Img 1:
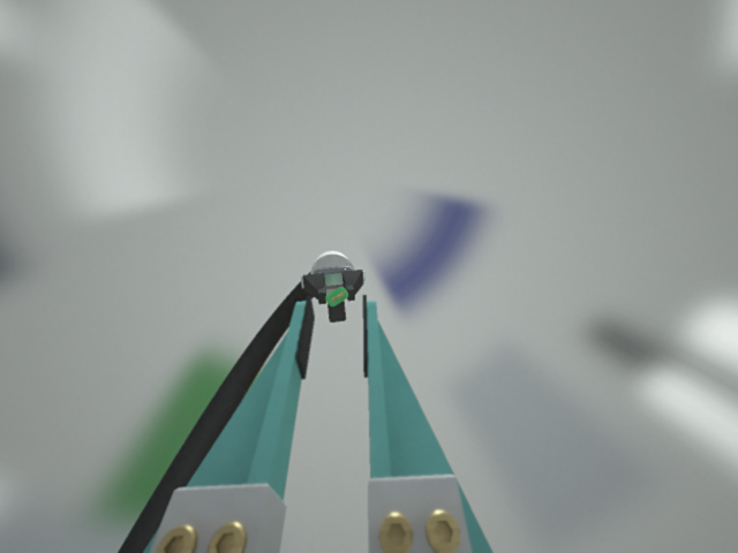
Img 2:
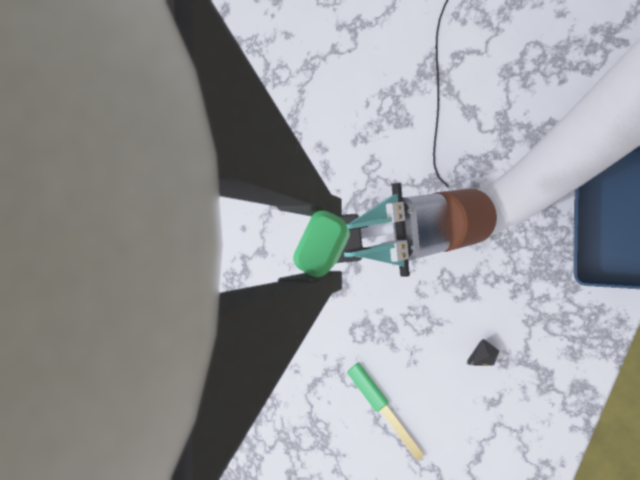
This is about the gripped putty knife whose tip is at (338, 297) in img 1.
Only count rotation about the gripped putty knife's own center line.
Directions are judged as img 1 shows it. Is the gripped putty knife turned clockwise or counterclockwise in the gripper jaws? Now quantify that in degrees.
Counterclockwise, 26°

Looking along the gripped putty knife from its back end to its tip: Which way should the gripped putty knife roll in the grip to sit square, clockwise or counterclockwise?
Counterclockwise
